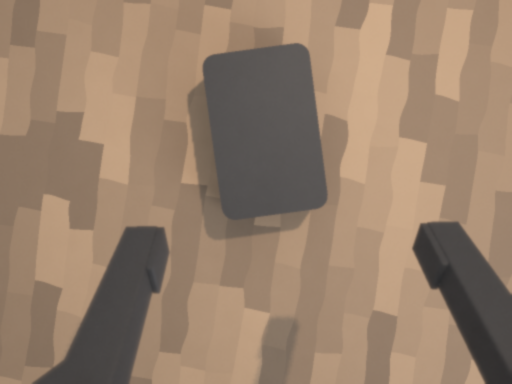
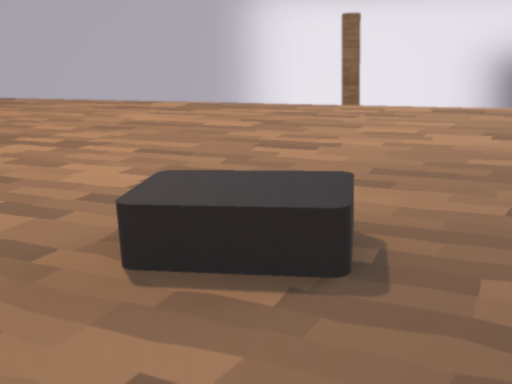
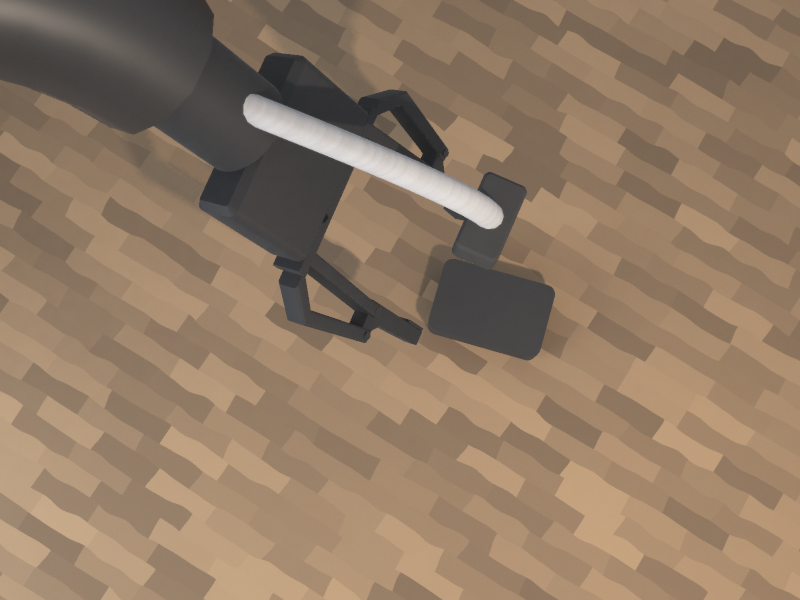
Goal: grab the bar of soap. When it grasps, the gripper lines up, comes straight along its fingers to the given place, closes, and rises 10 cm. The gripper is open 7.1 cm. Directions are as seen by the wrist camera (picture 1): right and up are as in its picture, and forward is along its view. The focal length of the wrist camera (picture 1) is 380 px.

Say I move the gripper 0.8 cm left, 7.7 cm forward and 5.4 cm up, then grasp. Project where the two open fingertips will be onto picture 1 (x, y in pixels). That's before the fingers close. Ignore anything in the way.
(187, 108) and (332, 106)

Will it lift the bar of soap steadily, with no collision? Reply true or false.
true
